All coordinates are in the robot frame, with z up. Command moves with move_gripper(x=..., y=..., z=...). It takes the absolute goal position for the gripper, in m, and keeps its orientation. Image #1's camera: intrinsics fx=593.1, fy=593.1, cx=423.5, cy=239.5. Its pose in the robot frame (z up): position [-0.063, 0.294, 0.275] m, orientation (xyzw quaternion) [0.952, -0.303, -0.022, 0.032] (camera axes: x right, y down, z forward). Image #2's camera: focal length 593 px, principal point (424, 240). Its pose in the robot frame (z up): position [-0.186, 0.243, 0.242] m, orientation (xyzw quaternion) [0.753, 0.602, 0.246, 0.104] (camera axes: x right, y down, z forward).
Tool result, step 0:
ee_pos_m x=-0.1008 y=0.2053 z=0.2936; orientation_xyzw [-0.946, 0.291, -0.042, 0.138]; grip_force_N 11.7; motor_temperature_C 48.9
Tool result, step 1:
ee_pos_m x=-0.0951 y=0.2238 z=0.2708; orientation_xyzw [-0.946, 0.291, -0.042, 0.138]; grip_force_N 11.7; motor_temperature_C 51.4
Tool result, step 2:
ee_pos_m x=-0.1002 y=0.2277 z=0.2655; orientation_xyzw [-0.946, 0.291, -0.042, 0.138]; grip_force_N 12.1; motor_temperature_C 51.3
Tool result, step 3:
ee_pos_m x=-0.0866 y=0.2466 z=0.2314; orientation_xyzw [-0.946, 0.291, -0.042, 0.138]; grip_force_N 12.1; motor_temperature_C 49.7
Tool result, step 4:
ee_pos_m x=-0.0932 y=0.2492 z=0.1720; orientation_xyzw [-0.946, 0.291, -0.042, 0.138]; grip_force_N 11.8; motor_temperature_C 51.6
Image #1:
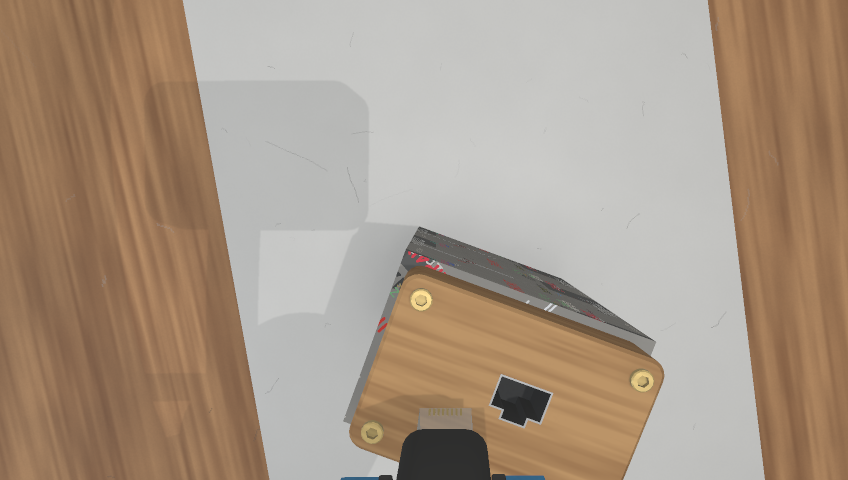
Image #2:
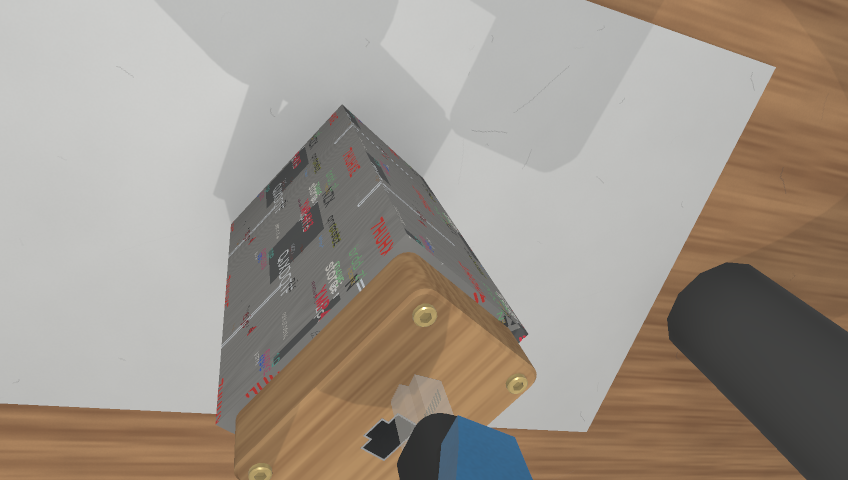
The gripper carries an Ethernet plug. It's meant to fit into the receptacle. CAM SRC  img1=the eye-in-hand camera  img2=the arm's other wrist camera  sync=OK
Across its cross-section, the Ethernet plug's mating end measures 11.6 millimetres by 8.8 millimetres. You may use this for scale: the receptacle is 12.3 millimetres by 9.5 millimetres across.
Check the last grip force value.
11.8 N

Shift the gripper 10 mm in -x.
move_gripper(x=-0.1032, y=0.2492, z=0.1720)

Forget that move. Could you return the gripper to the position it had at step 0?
move_gripper(x=-0.1008, y=0.2053, z=0.2936)
